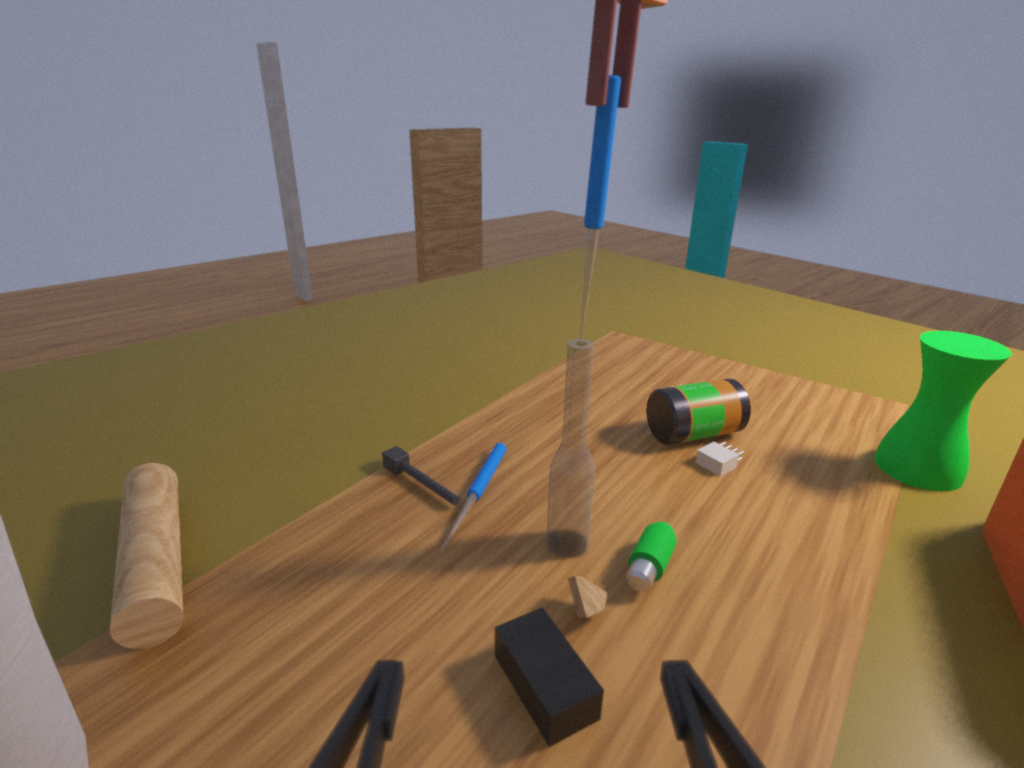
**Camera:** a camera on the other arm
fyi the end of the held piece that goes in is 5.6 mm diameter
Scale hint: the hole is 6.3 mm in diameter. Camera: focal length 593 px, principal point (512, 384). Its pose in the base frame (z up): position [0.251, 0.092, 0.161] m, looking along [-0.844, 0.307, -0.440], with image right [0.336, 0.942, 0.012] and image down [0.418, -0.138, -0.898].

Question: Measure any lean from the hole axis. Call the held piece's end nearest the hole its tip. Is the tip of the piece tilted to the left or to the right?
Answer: The tip is tilted to the left.
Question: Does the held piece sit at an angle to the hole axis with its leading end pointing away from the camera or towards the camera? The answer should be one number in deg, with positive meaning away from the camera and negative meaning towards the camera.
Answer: -2
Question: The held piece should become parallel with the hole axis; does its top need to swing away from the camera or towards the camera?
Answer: towards
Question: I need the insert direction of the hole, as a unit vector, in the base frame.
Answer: [0.00, 0.00, -1.00]
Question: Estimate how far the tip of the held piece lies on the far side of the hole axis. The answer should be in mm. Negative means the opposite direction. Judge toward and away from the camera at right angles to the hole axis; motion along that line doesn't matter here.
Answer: 0.1
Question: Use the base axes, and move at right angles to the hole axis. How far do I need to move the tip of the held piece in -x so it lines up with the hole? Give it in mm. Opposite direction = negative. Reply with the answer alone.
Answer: -0.1
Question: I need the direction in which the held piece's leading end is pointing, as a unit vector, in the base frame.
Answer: [0.02, -0.05, -1.00]
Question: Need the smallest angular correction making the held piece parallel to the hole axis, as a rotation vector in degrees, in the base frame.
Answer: [3, 1, 0]
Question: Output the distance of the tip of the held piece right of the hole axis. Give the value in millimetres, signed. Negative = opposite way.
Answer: -0.2
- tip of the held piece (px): (580, 339)
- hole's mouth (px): (580, 343)
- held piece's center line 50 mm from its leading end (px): (592, 237)
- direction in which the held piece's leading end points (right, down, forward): [-0.06, 0.91, 0.41]
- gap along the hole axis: 2.3 mm
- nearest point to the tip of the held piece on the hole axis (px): (581, 339)
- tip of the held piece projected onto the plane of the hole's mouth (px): (580, 343)
